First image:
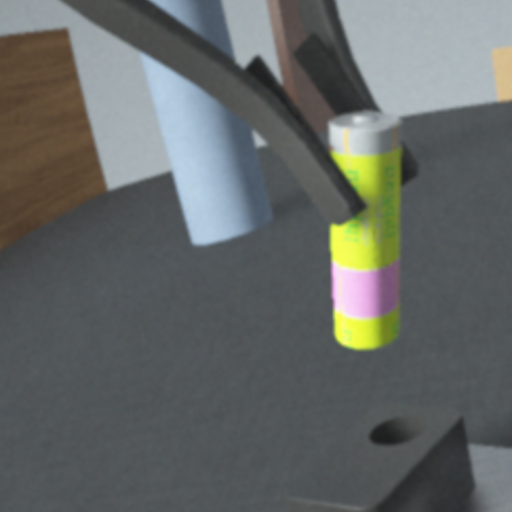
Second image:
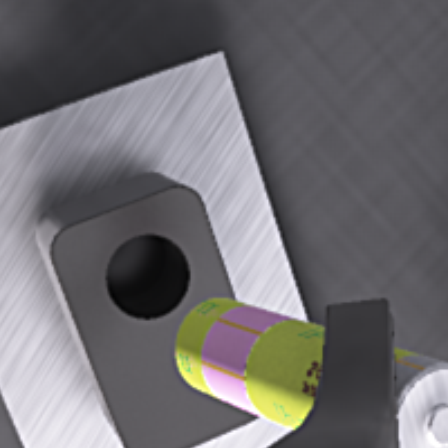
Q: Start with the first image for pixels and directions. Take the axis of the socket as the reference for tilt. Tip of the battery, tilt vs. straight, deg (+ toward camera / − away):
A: -12°
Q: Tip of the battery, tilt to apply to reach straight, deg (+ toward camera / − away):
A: 12°
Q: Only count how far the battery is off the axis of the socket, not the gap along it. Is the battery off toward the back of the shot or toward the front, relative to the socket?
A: Toward the front
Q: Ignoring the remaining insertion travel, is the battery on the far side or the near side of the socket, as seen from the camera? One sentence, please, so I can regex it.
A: It is on the near side.
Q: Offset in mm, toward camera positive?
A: 5.9 mm
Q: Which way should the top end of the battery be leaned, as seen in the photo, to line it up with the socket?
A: Left
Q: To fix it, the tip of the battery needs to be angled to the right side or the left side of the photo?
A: It needs to be angled to the right side.
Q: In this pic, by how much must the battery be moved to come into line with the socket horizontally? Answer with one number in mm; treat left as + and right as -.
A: -1.7 mm
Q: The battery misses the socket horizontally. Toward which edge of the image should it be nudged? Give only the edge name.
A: right
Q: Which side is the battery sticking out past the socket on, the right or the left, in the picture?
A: left
